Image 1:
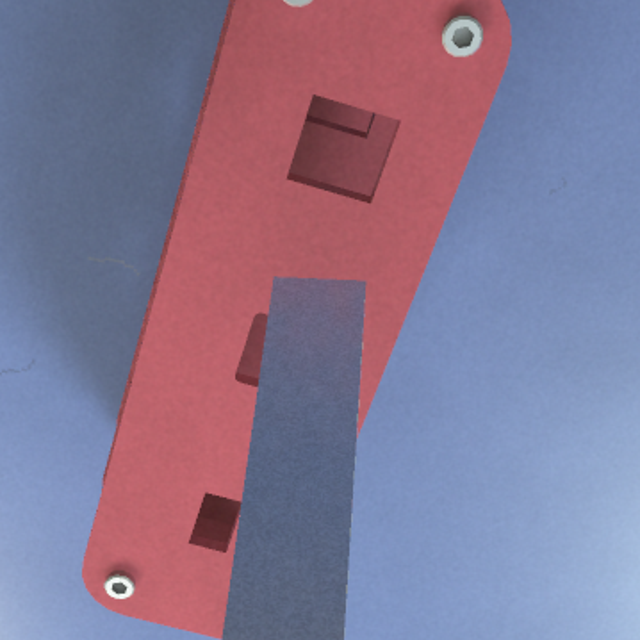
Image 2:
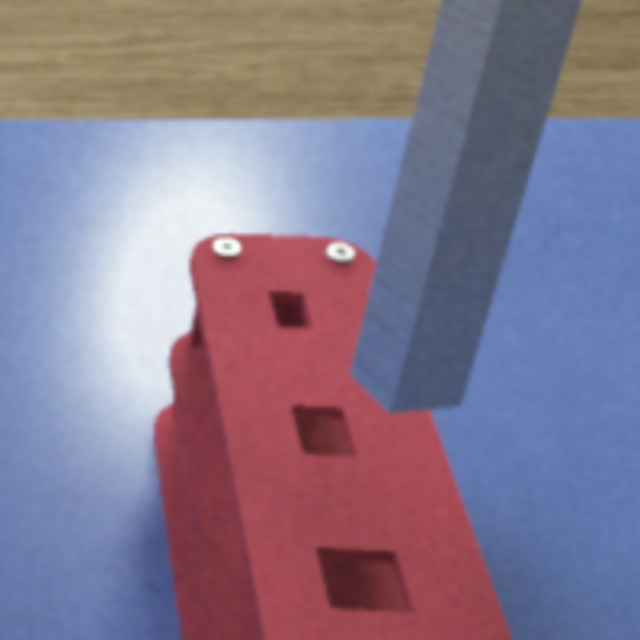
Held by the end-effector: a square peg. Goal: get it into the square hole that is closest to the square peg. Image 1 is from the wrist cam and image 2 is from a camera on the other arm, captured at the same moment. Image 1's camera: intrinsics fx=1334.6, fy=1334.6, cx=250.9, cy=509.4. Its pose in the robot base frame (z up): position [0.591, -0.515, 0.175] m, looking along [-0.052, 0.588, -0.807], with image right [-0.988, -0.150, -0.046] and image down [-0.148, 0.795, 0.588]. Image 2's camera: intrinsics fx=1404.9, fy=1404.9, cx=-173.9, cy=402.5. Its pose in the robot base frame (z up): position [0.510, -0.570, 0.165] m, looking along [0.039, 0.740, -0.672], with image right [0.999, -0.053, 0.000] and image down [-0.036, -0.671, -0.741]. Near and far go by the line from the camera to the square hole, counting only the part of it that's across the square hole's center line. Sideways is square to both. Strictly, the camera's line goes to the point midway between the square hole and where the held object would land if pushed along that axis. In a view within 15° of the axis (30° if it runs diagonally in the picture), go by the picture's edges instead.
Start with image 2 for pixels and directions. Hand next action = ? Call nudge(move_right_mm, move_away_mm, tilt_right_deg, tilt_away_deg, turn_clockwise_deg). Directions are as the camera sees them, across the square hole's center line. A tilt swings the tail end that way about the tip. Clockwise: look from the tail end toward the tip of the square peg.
nudge(3.2, -7.0, 4, -9, 16)
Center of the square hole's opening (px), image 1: (342,150)
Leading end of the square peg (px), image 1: (318,315)
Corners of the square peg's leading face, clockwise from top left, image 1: (273,276), (366,280), (362,353), (274,348)
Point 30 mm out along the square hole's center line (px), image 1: (345,277)
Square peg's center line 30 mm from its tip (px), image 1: (295,547)
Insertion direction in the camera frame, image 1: [0.05, -0.59, 0.81]
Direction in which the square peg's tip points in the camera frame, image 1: [0.10, -0.72, 0.69]
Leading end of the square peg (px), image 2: (404,390)
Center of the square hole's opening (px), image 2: (363,579)
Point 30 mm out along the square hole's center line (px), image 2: (437,391)
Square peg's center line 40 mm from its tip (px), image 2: (499,37)
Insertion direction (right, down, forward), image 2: [0.00, 0.74, 0.67]
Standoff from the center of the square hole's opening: 23.4 mm
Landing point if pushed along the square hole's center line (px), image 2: (351,531)
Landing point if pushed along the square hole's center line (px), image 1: (320,214)
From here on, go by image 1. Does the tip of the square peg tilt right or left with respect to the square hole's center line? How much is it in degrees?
Right, 3.3°
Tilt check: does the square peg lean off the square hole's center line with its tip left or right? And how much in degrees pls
Right, 3.3°
